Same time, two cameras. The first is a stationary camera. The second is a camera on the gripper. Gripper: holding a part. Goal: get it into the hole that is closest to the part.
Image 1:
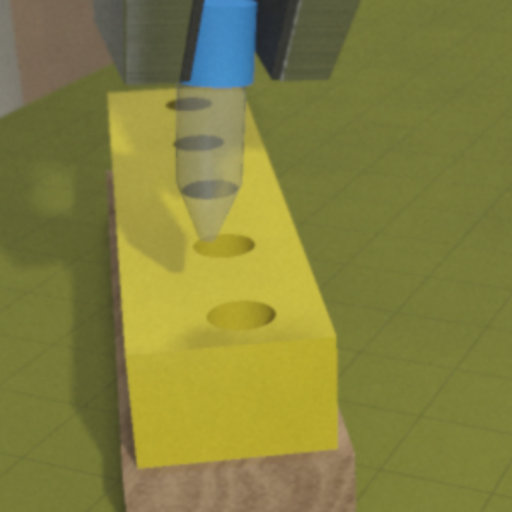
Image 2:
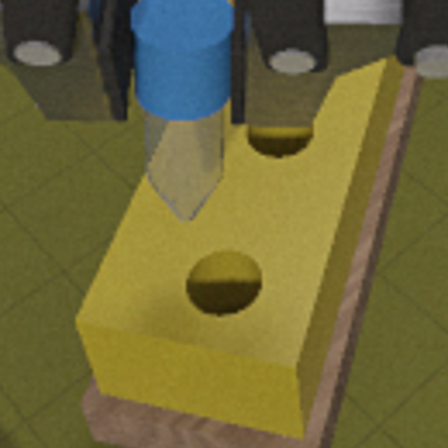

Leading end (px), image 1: [207, 239]
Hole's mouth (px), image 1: [241, 315]
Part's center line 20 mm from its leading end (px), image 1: [210, 116]
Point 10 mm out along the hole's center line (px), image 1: [238, 260]
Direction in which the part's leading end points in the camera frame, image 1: [-0.06, 0.90, 0.43]
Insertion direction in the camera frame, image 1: [0.03, 0.86, 0.51]
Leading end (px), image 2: [186, 215]
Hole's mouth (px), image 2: [224, 282]
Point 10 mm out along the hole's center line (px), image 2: [217, 242]
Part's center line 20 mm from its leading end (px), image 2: [184, 117]
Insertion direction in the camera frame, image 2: [0.05, 0.75, 0.66]
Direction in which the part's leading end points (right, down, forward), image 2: [-0.06, 0.78, 0.62]
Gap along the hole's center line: 13.6 mm
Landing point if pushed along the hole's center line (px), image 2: [197, 269]
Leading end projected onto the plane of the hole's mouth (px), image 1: [212, 314]
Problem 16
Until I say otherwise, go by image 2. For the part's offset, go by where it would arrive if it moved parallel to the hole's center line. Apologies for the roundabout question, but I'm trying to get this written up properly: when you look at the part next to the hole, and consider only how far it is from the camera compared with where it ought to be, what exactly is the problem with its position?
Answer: It's too far from the camera
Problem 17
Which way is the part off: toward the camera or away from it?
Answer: Away from the camera, 3.4 mm.
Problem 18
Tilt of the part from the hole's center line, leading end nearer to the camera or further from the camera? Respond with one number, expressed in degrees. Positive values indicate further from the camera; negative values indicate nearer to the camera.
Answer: -1
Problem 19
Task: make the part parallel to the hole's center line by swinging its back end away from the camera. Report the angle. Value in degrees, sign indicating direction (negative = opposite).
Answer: -1
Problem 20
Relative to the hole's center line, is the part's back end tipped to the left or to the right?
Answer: Right
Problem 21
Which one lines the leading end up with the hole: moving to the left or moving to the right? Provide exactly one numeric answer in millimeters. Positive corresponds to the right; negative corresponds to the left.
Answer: 3.7
